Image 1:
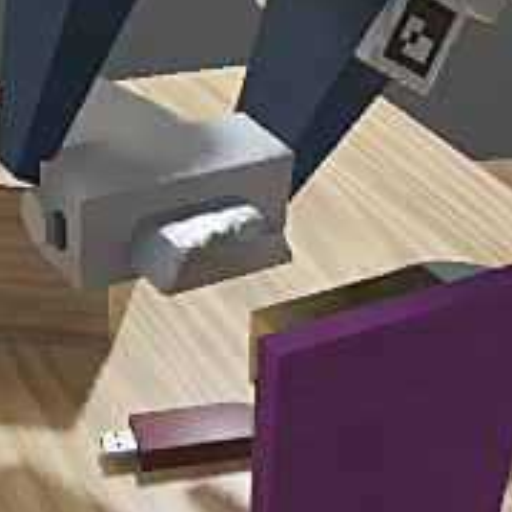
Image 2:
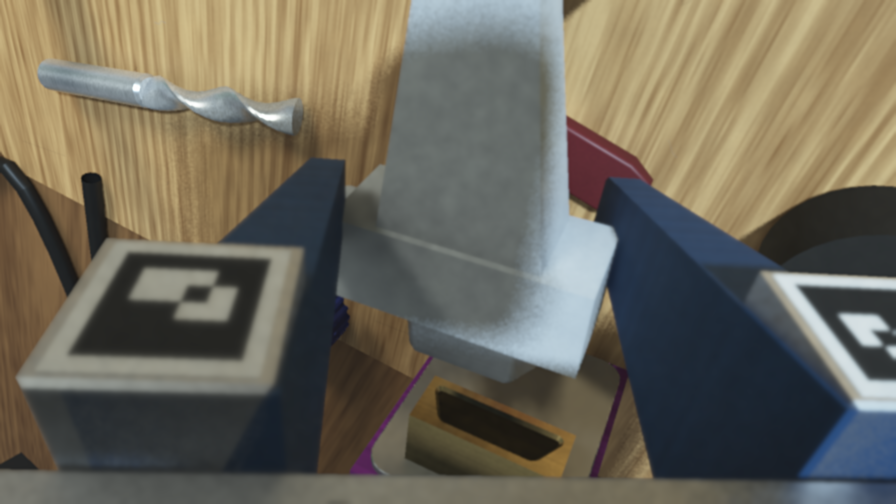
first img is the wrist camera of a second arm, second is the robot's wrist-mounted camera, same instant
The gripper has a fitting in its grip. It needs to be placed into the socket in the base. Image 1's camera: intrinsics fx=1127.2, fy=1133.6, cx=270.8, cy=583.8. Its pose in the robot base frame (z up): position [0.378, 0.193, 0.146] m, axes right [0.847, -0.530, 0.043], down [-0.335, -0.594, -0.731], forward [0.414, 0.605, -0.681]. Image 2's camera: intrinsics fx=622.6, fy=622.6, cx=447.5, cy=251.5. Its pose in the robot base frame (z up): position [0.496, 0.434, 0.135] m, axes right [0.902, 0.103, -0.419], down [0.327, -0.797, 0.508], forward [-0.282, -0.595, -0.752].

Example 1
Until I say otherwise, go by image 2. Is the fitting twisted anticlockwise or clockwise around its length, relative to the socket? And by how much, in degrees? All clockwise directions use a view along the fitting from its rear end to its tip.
1° anticlockwise
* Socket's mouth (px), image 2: [492, 425]
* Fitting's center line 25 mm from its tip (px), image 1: [159, 194]
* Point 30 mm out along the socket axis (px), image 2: [516, 322]
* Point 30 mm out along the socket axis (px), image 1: [242, 246]
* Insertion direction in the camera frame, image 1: [0.53, 0.59, -0.60]
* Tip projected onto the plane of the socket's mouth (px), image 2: [454, 421]
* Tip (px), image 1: [233, 261]
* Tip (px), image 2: [465, 354]
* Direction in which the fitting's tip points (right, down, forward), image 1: [0.56, 0.64, -0.52]
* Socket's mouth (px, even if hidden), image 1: [335, 321]
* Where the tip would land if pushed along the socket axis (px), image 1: [297, 315]
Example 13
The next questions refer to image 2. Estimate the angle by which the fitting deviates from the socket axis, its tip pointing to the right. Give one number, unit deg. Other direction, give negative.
4
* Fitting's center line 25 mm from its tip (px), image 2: [471, 255]
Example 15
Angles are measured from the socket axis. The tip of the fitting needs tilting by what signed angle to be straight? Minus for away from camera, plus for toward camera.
+4°
